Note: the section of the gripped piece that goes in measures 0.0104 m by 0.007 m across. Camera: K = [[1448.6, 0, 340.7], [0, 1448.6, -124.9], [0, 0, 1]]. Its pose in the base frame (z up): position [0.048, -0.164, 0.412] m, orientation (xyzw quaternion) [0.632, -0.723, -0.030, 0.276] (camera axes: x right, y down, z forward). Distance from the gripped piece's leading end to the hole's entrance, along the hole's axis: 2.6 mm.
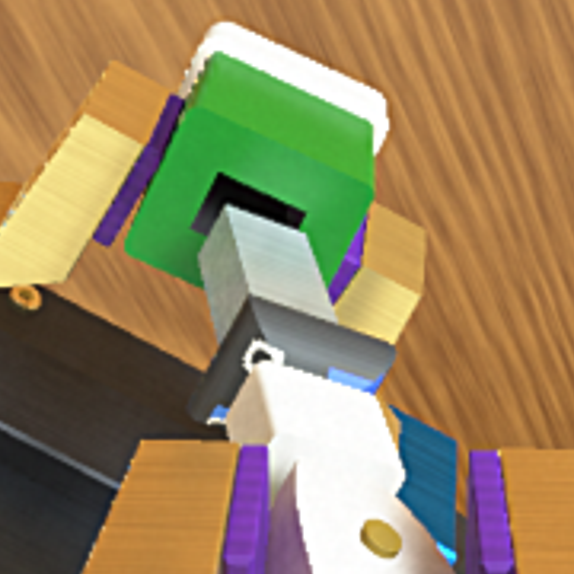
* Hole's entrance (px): [248, 220]

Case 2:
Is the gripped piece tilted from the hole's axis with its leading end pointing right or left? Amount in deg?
15 degrees left

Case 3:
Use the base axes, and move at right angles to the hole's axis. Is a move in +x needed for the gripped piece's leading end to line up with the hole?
Yes

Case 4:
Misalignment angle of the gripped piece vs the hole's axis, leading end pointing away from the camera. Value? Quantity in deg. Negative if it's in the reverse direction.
-4

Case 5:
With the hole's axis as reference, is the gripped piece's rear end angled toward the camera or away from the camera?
Away
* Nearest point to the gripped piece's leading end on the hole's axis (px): [246, 230]

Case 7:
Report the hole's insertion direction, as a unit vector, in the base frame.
[-0.27, -0.36, -0.89]

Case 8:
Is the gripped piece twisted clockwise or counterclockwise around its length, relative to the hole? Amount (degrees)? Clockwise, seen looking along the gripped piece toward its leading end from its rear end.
2 degrees clockwise
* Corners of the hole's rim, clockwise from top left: [218, 171], [307, 212], [278, 269], [189, 228]
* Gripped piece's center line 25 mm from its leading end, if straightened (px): [228, 353]

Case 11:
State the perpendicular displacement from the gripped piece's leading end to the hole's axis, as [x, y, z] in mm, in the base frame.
[1.5, 0.3, -0.6]
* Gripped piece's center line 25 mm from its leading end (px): [292, 378]
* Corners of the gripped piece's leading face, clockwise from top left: [226, 204], [302, 232], [275, 279], [199, 253]
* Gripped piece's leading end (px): [251, 242]
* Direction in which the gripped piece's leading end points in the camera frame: [-0.22, -0.30, 0.93]
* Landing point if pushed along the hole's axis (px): [253, 233]

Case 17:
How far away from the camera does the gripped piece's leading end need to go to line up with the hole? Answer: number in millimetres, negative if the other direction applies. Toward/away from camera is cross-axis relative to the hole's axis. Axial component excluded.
-1.4

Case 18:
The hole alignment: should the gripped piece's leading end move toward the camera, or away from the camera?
Toward
